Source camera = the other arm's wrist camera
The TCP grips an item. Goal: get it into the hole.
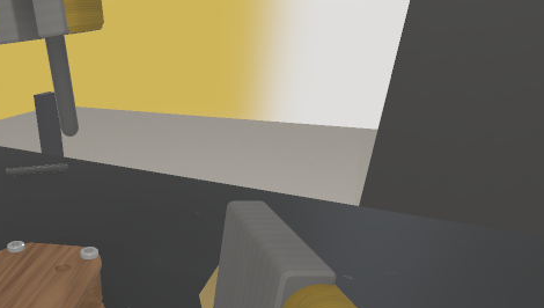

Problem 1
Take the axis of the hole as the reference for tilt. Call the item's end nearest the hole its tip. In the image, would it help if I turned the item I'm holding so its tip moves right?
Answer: No
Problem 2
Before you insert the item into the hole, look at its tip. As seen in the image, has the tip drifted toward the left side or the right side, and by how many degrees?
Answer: The right side, 4 degrees
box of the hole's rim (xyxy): [54, 263, 71, 271]
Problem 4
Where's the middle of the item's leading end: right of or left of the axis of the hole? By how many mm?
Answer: right, 6.8 mm
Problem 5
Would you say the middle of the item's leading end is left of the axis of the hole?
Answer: no
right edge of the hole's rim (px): (71, 266)
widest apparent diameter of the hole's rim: 16 px
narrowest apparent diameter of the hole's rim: 8 px
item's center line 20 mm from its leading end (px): (57, 54)
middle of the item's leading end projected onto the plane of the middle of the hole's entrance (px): (84, 266)
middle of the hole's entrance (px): (63, 267)
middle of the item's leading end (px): (71, 136)
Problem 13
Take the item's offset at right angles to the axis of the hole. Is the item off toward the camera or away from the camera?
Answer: toward the camera
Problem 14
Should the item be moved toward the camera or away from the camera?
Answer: away from the camera
